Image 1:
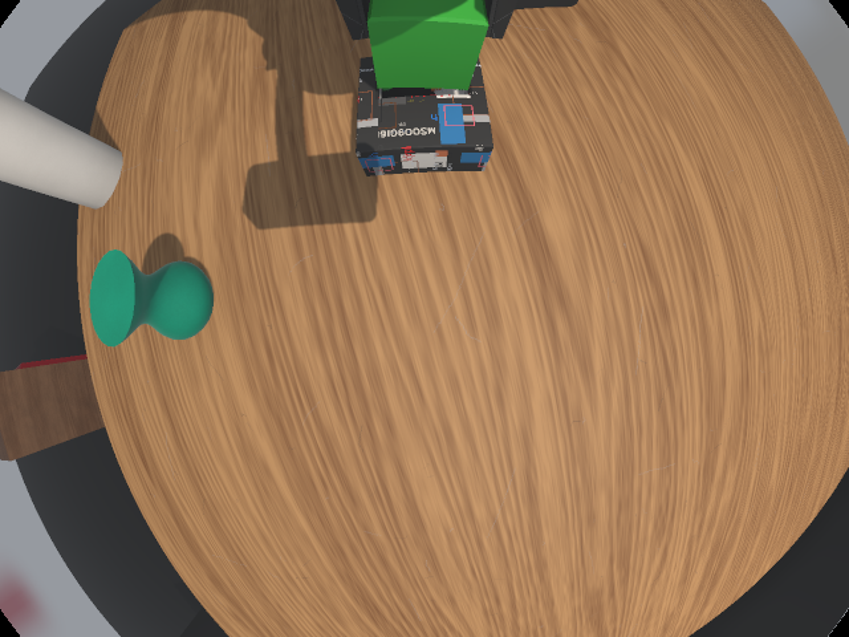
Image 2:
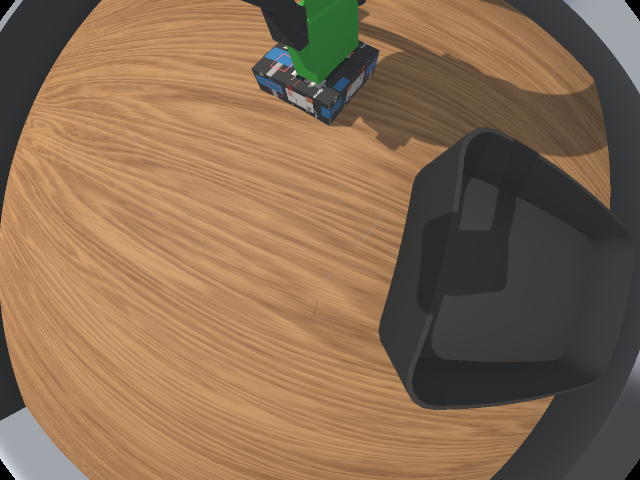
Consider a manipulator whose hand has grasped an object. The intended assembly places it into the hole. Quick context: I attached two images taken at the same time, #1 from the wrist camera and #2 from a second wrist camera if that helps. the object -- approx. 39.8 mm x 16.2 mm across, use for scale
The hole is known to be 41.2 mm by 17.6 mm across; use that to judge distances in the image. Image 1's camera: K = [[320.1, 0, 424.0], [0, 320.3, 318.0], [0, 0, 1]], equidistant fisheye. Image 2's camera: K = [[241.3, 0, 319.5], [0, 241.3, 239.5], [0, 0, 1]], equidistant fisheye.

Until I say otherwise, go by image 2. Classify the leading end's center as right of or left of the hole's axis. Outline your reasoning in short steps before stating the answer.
Leading end at (328, 59), hole at (326, 60)
Gap along the axis ≈ 1.9 mm
Pushed straight in, it lands at (328, 61)
Its miss has a component of 1.8 px right
Scale that way ≈ 1.67 px/mm
Offset = 1.8 / 1.67 = 1.1 mm
Answer: right
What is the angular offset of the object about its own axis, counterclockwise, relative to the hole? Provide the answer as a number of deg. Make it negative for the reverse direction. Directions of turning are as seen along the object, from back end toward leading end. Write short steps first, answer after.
Across its leading end, its midline runs from (319, 55) to (338, 64)
Matched to the hole, that would run from (319, 56) to (338, 63)
So it's rolled about 2° clockwise
Answer: -2
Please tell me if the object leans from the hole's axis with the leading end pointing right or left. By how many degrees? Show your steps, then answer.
Leading end at (328, 59)
30 mm back along its center line: (322, 23)
If it were straight, that would be at (328, 23)
The difference has a component of 6.4 px left
At about 2.03 px/mm, that's 6.4 / 2.03 = 3.2 mm
Its back end leans asin(3.2 / 30) = 6° that way, so its leading end points right
Answer: right, 6 deg
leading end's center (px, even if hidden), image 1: (422, 75)
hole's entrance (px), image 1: (423, 80)
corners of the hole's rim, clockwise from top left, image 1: (378, 70), (466, 67), (470, 93), (377, 97)
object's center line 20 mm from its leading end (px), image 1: (424, 48)
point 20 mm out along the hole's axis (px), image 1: (422, 51)
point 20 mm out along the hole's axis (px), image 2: (326, 38)
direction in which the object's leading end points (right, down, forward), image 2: [0.13, 0.01, 0.99]
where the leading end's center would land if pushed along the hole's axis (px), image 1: (422, 78)
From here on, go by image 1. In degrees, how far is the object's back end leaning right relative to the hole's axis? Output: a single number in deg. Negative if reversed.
3
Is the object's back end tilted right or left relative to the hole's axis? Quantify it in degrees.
right, 3 deg
